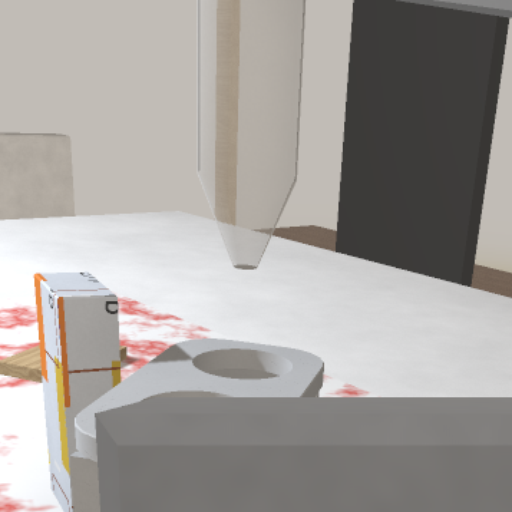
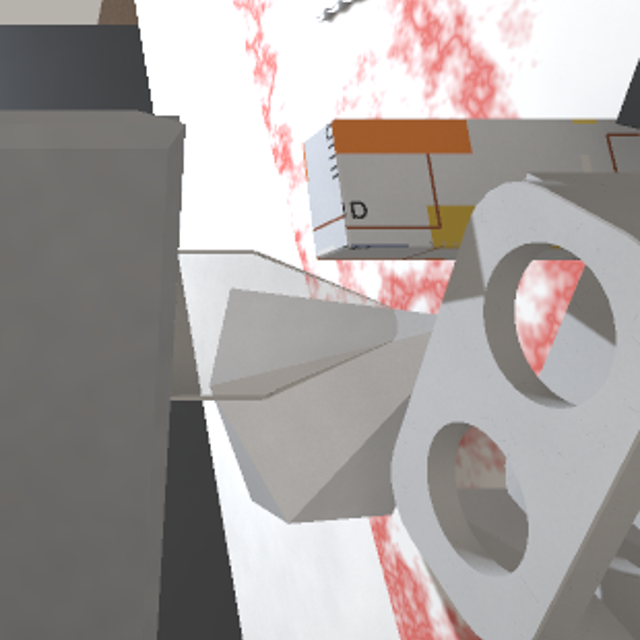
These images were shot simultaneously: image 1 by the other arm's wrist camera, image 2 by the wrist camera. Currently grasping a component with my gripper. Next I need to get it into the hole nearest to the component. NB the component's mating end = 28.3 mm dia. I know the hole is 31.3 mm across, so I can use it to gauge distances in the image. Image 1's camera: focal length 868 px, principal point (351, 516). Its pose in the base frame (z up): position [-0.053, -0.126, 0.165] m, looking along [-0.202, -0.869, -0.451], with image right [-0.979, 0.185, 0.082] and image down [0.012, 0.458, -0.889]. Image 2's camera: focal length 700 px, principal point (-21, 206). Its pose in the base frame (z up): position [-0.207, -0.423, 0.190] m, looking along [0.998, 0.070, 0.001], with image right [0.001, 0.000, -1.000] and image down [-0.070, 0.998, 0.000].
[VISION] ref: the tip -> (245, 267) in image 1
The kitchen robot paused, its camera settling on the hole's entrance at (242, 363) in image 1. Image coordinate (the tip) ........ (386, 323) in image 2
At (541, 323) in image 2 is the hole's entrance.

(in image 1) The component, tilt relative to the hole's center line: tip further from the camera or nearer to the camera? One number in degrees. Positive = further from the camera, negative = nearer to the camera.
0
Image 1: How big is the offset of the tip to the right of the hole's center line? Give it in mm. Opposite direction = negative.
0
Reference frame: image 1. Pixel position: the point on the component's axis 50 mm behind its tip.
(249, 80)
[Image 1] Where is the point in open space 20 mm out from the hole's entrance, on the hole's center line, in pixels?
(244, 299)
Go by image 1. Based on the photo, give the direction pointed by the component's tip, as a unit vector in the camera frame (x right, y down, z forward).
[-0.08, 0.89, 0.45]
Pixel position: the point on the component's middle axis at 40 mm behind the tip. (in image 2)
(178, 323)
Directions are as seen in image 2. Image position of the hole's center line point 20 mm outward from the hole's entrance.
(437, 323)
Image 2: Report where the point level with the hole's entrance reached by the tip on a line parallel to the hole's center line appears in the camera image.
(541, 323)
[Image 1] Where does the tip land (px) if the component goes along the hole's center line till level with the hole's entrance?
(242, 363)
